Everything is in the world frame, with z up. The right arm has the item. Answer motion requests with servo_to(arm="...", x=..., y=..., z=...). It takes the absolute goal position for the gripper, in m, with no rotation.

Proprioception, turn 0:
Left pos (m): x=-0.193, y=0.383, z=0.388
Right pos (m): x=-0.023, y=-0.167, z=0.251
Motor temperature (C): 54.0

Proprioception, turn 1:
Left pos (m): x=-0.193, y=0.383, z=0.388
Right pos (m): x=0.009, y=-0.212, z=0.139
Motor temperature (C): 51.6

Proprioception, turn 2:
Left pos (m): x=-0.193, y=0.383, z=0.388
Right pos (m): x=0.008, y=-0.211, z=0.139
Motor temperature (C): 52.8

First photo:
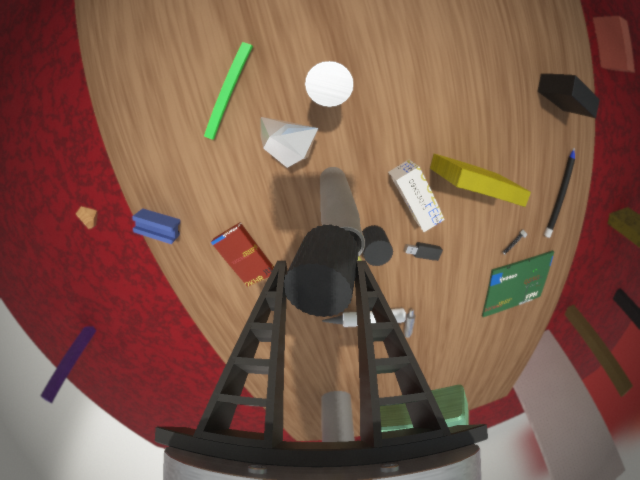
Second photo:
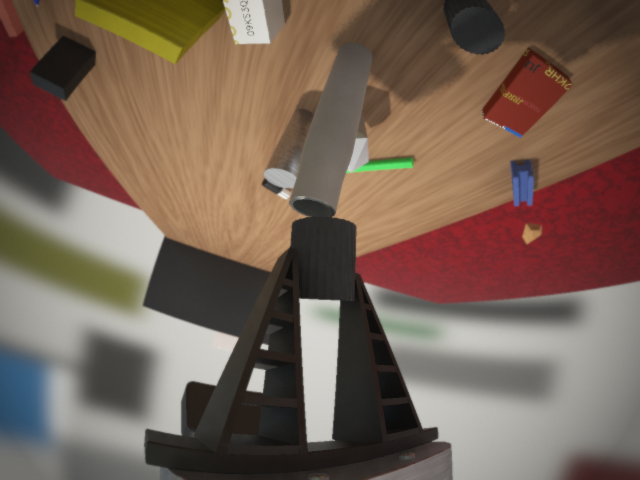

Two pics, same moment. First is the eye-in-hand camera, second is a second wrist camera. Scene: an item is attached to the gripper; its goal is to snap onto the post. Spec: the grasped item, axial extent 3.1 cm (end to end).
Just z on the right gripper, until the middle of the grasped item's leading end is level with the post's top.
servo_to(arm="right", x=0.008, y=-0.211, z=0.134)
